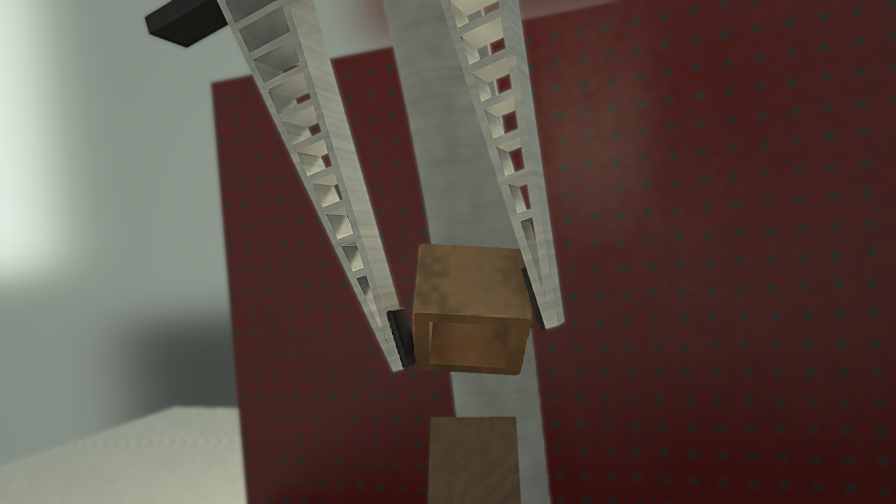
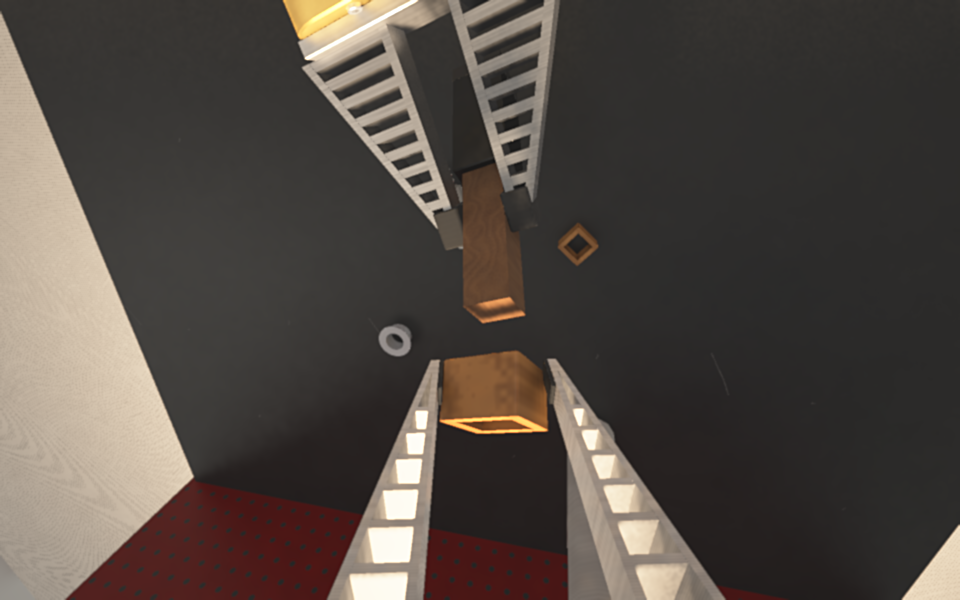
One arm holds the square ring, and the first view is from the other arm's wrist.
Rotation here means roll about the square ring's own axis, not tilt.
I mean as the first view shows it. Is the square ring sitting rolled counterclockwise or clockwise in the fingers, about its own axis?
Clockwise

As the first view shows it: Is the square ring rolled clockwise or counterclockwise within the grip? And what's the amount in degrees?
29° clockwise

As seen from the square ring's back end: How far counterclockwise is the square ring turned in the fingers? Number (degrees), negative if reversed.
29
